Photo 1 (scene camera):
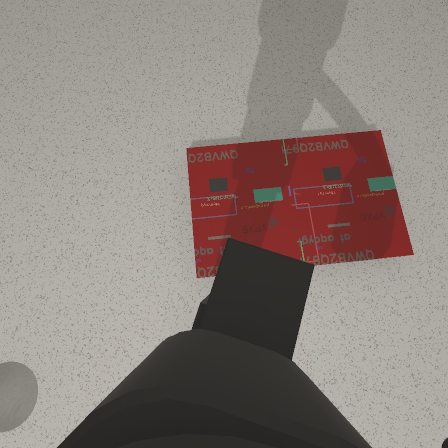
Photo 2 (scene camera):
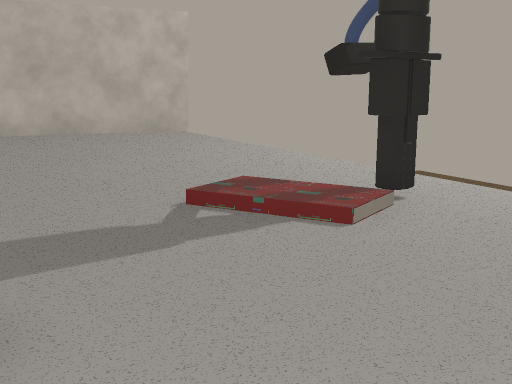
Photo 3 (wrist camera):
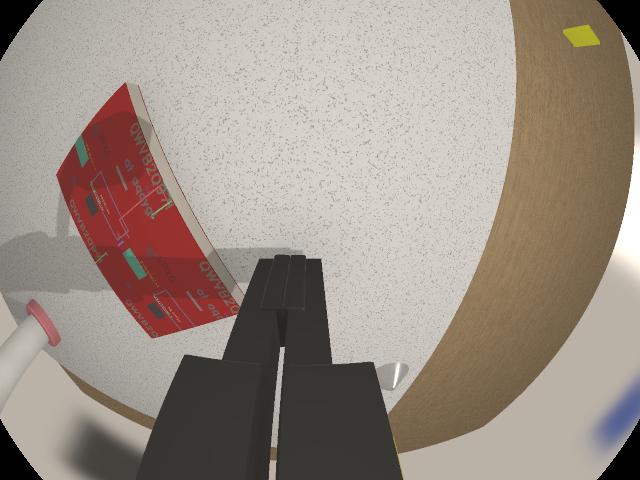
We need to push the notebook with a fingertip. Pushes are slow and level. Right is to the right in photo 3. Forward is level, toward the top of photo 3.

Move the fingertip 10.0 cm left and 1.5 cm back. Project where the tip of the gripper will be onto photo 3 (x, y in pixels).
[151, 288]

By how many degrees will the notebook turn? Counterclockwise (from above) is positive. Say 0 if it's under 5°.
-37
